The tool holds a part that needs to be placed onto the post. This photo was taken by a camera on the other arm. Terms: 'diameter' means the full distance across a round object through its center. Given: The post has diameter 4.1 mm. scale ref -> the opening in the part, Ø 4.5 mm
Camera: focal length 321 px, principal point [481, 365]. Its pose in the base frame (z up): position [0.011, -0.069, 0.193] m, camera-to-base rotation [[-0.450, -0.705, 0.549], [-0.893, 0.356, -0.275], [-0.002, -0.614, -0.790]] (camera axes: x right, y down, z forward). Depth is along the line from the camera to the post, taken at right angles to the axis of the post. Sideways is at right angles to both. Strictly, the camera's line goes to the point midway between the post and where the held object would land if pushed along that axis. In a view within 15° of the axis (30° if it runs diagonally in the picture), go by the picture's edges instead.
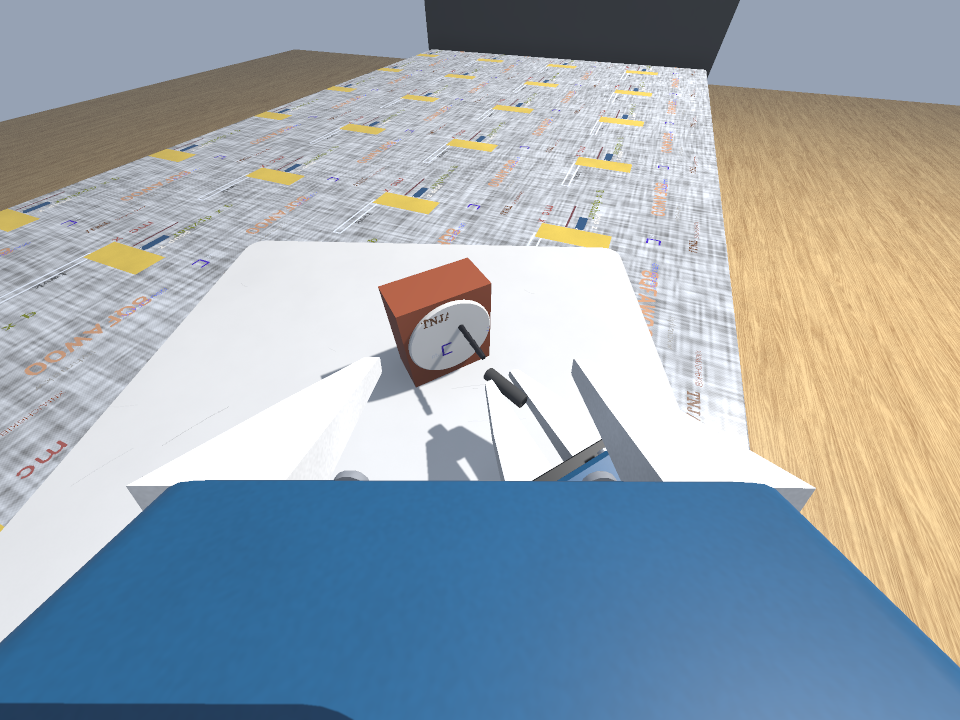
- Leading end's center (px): [488, 373]
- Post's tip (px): [483, 357]
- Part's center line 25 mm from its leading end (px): [521, 399]
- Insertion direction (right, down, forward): [-0.49, -0.69, 0.54]
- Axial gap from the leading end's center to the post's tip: 10.0 mm
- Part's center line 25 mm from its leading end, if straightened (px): [511, 406]
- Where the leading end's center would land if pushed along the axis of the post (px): [479, 361]
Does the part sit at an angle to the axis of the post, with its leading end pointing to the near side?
Yes
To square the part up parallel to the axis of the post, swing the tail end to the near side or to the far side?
Near side
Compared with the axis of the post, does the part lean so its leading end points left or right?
Left
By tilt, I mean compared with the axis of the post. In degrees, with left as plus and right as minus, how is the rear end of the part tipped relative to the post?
-14°
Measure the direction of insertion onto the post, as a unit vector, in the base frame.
[1.00, 0.05, 0.00]
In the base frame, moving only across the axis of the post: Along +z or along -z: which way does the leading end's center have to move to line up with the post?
+z
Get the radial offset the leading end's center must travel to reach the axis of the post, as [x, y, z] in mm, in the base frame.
[0.1, -2.7, 1.5]
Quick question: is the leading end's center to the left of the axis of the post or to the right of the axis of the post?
Left
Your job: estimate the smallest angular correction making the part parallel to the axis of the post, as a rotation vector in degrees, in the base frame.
[0, 0, -15]
